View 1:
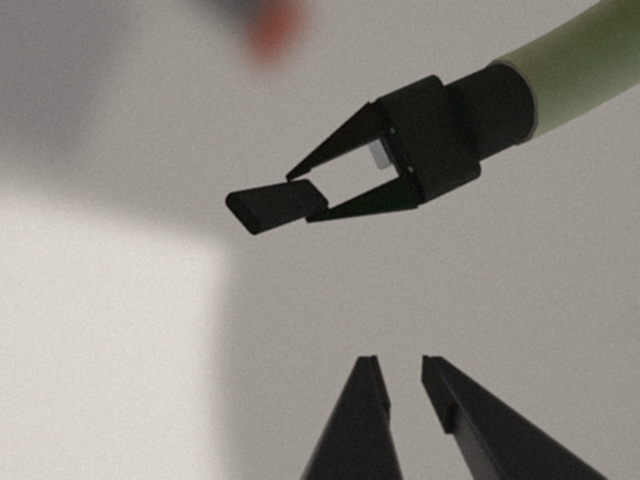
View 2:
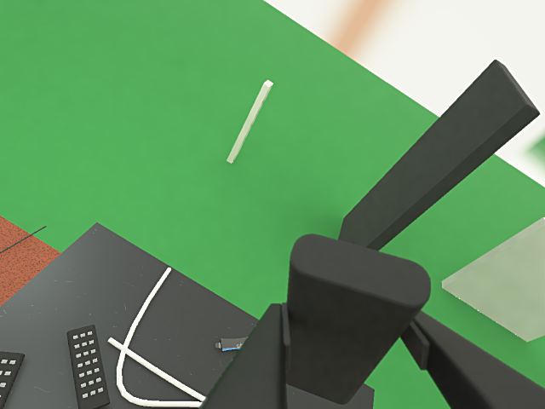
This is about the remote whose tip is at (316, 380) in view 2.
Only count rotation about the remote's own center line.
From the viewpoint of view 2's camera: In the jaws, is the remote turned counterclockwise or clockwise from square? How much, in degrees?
19.4° clockwise
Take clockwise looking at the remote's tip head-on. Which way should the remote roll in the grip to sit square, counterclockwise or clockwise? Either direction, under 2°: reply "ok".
clockwise
